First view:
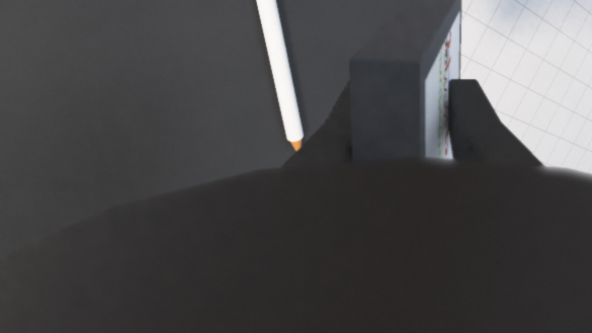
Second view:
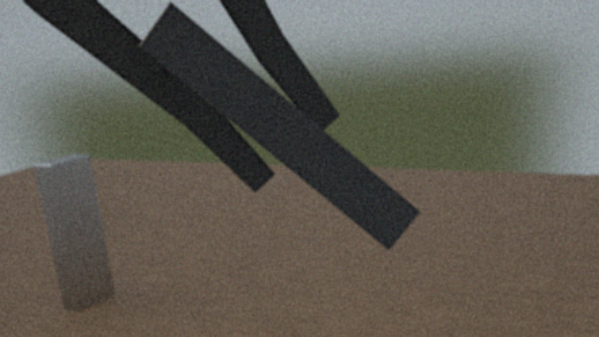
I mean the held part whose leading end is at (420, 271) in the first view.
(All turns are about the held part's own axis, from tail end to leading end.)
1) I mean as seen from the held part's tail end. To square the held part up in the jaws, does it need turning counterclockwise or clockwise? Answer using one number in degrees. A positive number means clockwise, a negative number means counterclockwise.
-10

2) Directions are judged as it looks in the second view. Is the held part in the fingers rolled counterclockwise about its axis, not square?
yes

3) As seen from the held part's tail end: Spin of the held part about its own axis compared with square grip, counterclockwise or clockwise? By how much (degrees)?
10 degrees clockwise

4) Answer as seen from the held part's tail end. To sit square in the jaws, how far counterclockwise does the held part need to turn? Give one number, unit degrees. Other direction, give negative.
10
